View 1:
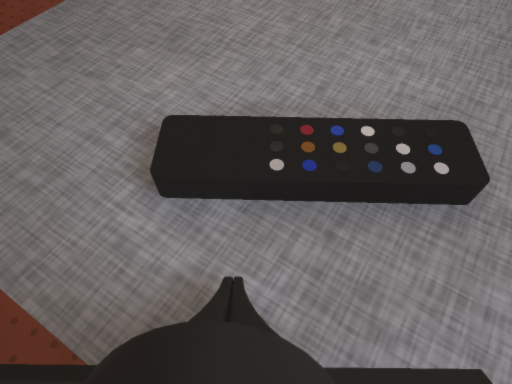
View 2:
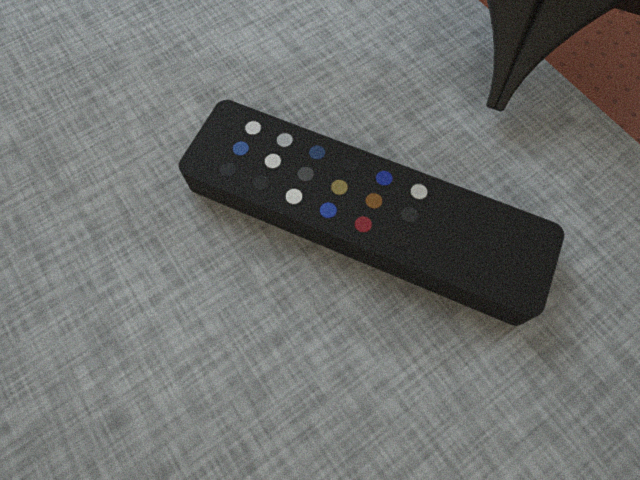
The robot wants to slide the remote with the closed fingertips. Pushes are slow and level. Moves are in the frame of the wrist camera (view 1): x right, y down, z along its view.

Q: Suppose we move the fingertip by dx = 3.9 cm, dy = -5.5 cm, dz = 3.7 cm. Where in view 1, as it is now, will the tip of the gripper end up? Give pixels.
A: (313, 160)

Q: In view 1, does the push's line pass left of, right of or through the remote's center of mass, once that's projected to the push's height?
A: Through it

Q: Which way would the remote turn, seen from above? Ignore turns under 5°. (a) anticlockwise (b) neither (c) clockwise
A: b
